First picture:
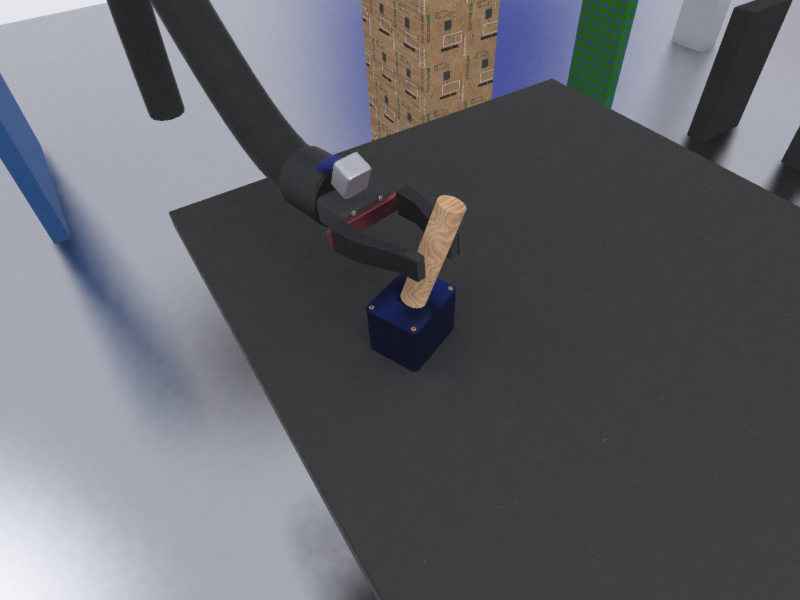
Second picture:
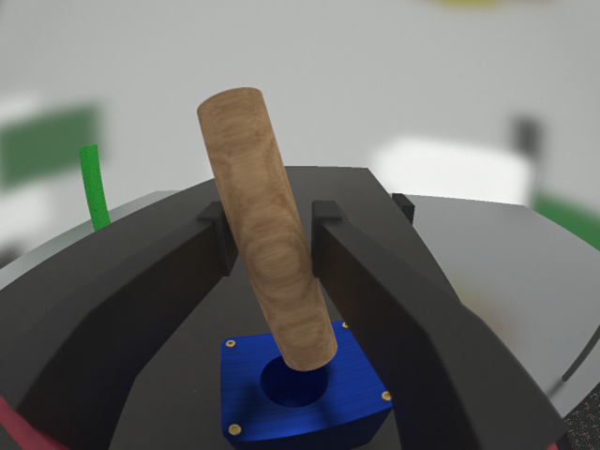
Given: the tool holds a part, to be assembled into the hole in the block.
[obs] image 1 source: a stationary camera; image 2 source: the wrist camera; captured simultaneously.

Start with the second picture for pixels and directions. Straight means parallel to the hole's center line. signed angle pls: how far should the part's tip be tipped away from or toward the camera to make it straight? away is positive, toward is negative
+10°
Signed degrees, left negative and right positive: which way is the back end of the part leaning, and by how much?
-15°
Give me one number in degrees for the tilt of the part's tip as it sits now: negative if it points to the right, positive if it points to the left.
-15°
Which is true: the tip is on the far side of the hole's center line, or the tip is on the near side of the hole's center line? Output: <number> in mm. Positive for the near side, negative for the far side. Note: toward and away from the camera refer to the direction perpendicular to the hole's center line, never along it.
-10.5
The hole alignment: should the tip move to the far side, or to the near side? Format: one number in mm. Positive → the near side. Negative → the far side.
10.5
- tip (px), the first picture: (413, 298)
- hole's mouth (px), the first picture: (411, 295)
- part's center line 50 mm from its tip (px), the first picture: (429, 259)
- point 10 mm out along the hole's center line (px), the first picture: (411, 287)
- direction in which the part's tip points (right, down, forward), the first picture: [-0.27, 0.71, 0.65]
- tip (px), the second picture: (310, 350)
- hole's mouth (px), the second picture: (294, 378)
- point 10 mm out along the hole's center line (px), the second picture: (293, 366)
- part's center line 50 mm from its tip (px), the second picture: (275, 254)
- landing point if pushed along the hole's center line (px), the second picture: (310, 360)
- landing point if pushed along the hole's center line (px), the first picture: (413, 304)
